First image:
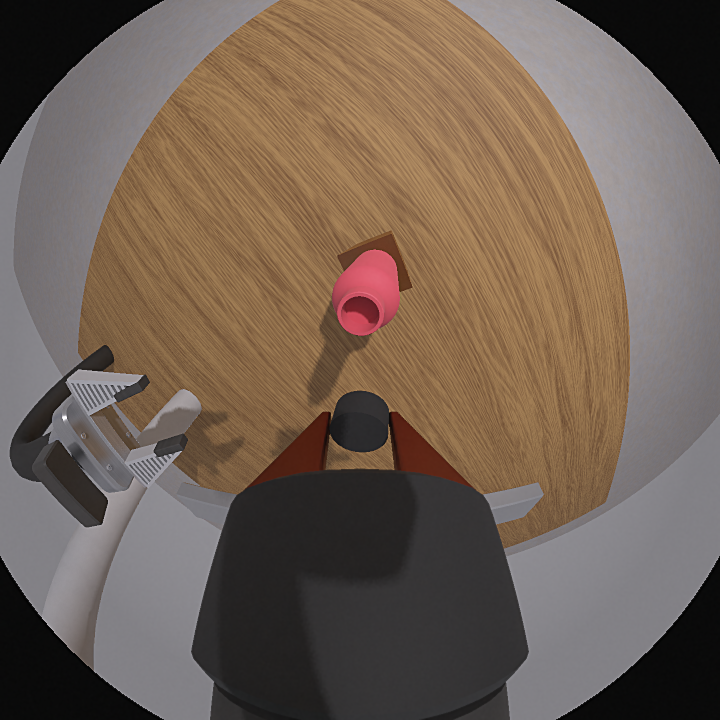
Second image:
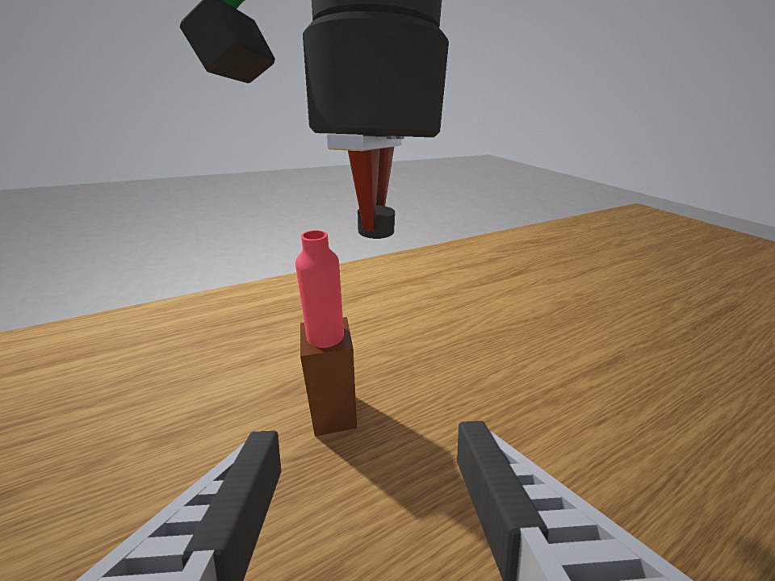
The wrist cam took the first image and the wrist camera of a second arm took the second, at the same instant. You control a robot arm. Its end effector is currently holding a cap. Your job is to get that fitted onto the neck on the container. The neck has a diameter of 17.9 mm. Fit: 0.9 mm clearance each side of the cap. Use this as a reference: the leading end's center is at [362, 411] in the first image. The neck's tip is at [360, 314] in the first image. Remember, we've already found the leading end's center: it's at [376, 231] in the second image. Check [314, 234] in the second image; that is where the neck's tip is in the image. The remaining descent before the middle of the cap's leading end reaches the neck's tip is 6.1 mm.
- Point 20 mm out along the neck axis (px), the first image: [352, 337]
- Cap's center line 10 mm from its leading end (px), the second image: [376, 216]
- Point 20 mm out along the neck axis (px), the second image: [311, 205]
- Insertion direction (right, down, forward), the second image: [-0.03, 0.83, 0.55]
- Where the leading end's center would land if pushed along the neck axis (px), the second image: [376, 240]
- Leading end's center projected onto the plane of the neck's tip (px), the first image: [363, 402]
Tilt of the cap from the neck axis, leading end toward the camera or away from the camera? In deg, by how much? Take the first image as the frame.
0°
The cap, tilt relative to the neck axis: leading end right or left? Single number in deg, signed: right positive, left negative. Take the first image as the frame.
0
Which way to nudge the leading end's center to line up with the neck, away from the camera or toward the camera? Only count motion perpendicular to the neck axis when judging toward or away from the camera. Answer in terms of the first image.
Toward
